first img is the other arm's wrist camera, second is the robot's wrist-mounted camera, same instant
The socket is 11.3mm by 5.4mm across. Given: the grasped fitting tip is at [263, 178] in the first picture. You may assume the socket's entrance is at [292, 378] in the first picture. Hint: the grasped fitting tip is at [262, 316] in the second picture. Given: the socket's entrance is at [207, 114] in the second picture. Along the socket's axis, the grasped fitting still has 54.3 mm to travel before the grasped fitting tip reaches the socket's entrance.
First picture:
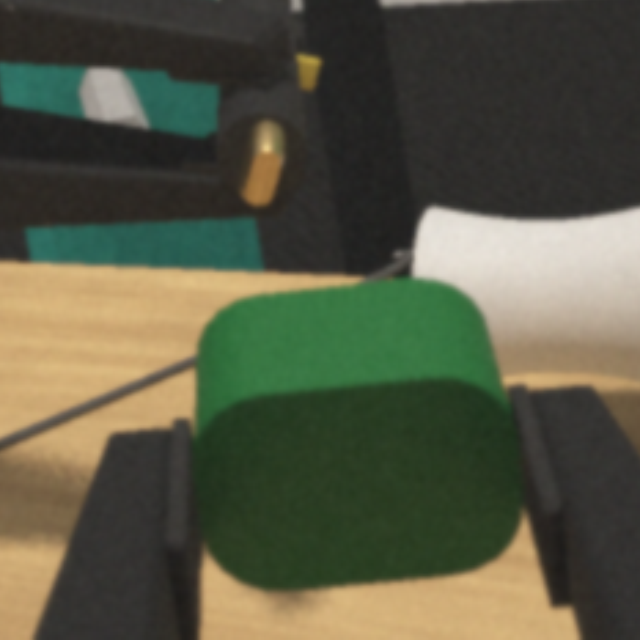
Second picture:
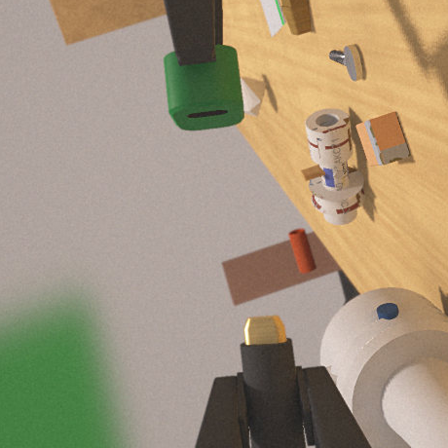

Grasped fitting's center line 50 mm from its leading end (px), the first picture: [256, 27]
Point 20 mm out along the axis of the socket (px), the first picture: [284, 264]
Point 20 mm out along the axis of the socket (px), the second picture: [215, 186]
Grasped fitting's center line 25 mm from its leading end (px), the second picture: [275, 423]
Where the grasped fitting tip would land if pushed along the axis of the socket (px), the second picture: [237, 107]
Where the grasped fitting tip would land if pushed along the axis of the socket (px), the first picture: [274, 453]
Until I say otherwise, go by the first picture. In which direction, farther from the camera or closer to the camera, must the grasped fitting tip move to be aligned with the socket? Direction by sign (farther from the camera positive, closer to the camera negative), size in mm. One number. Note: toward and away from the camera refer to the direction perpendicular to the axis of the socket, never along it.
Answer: -8.4
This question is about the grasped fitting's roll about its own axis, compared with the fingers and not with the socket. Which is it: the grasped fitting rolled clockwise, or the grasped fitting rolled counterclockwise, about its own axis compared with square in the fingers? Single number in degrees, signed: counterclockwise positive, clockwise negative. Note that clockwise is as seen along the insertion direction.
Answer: +20
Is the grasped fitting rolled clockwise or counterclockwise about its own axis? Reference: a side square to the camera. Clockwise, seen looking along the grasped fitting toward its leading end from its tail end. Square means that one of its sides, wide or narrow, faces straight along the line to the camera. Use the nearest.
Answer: Counterclockwise
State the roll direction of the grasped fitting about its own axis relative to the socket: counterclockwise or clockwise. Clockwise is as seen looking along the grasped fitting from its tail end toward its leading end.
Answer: Counterclockwise
